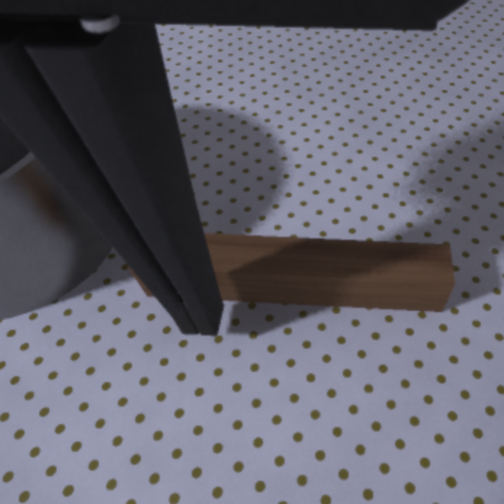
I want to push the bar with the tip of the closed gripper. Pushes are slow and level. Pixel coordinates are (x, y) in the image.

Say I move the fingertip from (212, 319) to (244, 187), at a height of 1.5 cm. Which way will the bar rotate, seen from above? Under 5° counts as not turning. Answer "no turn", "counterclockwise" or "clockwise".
clockwise
